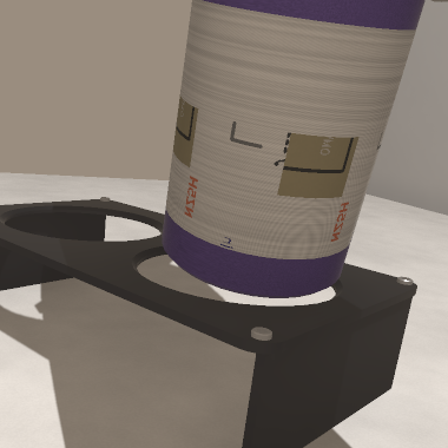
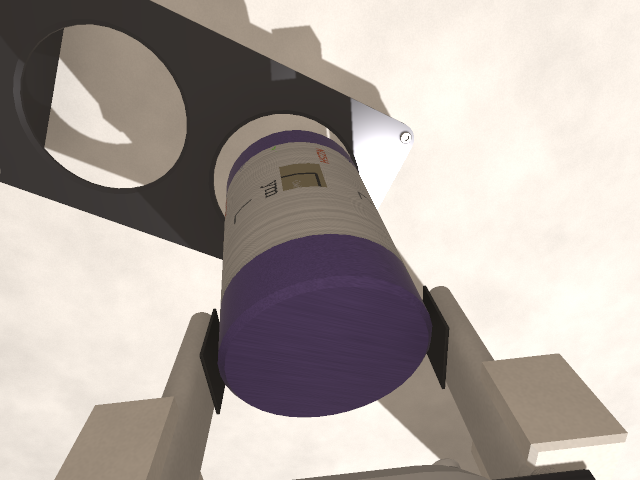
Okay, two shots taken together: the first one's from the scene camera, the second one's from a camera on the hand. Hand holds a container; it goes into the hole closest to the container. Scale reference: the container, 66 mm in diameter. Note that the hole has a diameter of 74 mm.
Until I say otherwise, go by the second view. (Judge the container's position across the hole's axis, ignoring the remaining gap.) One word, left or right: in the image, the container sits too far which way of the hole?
right

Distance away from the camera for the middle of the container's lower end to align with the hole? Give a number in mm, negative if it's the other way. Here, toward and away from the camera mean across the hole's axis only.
0.7

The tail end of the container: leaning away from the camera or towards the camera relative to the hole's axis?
Away

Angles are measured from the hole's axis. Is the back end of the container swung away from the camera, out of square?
Yes

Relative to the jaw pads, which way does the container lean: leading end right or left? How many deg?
5 degrees left
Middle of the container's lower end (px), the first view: (249,254)
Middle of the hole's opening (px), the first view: (235,270)
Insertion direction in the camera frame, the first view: [-0.09, 0.95, 0.29]
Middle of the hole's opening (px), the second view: (285,188)
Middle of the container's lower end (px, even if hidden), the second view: (293,191)
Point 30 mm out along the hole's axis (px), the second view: (284,209)
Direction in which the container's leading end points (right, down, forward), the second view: [-0.16, -0.60, 0.78]
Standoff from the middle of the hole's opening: 6.8 mm
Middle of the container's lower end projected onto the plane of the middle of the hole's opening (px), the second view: (293,187)
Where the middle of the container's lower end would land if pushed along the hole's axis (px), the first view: (247,271)

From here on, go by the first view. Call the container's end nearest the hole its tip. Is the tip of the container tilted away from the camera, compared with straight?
Yes
